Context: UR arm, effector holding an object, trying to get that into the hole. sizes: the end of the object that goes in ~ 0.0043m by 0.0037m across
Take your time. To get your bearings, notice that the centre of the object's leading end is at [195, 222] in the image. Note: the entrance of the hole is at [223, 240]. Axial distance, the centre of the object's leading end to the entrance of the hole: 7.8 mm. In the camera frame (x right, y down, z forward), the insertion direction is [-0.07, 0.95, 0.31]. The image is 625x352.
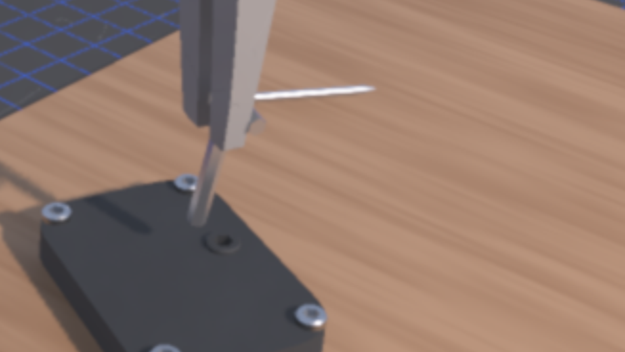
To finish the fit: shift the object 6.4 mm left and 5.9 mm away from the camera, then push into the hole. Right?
Not yet. That move goes the wrong way. Swing the object's top 10° left and 3° away from the camera, pivoting on its tip. Move the object 6.4 mm right and 5.9 mm away from the camera. Then guide it straight in.
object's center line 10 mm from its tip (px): [206, 184]
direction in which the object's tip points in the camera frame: [-0.24, 0.90, 0.35]
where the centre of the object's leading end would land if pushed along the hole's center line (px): [193, 253]
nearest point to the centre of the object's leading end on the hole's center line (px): [225, 209]
